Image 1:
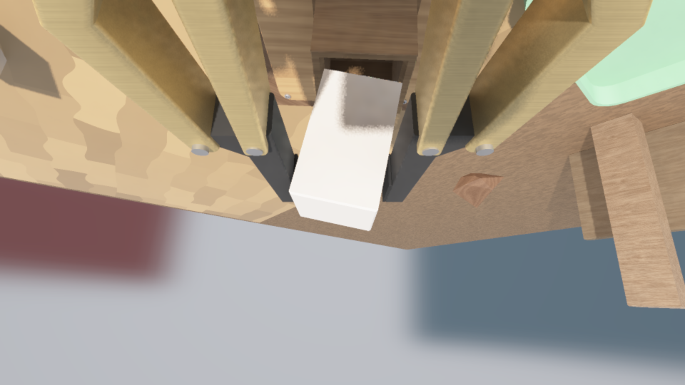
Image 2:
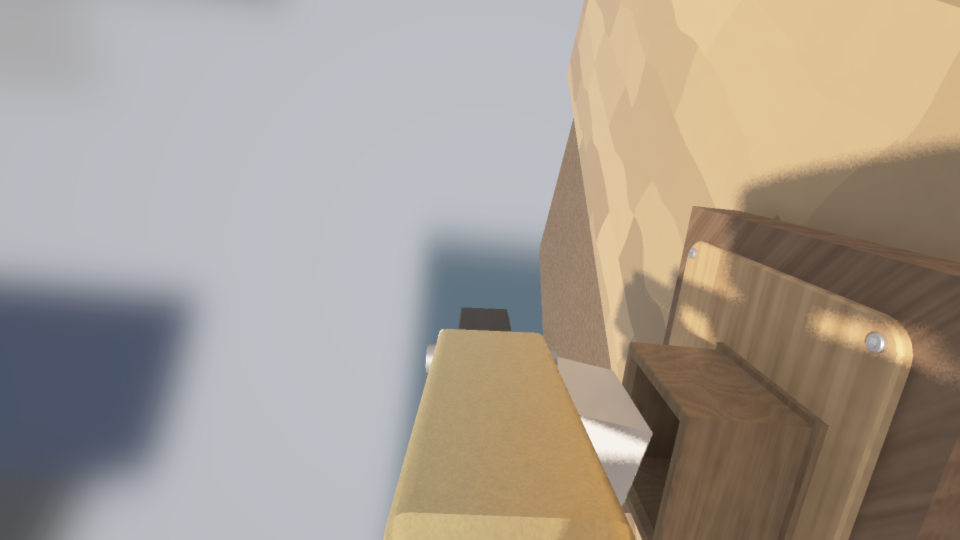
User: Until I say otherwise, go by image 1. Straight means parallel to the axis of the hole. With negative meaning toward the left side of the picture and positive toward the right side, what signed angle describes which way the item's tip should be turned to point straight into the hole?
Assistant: -9°
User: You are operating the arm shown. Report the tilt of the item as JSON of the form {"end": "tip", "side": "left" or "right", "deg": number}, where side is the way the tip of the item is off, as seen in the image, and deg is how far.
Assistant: {"end": "tip", "side": "right", "deg": 9}
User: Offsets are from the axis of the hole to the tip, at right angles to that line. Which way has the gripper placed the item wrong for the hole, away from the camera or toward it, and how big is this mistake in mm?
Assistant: Toward the camera, 4 mm.
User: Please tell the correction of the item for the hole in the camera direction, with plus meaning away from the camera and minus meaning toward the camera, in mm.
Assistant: +4 mm
